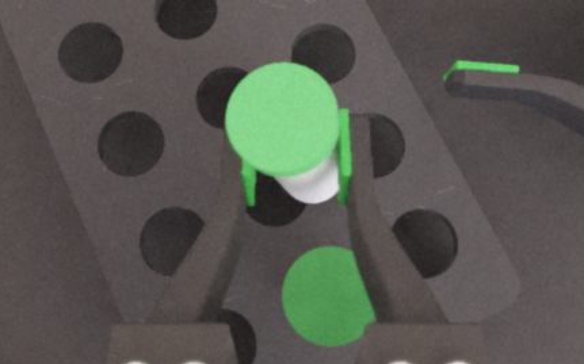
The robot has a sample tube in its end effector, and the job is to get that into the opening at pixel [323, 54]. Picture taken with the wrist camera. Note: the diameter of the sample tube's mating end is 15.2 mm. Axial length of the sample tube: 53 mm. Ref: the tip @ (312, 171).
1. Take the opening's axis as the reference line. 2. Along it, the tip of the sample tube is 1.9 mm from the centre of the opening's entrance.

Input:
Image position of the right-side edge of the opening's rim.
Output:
(355, 54)
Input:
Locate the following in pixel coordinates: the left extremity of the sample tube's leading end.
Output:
(284, 172)
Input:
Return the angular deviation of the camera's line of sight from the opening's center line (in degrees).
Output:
20
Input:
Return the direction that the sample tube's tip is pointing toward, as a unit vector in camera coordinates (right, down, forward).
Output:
[0.12, 0.24, 0.96]
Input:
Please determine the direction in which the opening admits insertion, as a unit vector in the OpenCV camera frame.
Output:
[0.00, 0.24, 0.97]
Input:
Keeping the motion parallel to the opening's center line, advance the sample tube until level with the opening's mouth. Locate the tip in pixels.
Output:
(312, 173)
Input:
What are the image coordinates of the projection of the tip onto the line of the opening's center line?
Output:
(323, 51)
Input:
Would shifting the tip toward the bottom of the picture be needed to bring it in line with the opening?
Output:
No
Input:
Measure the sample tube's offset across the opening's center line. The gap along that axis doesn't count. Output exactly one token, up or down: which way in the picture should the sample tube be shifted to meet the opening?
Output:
up
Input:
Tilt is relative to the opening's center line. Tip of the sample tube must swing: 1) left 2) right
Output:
1
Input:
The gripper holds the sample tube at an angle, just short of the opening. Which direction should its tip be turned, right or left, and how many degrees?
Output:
Left, 7 degrees
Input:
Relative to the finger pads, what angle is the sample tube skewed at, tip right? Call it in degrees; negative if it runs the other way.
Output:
7
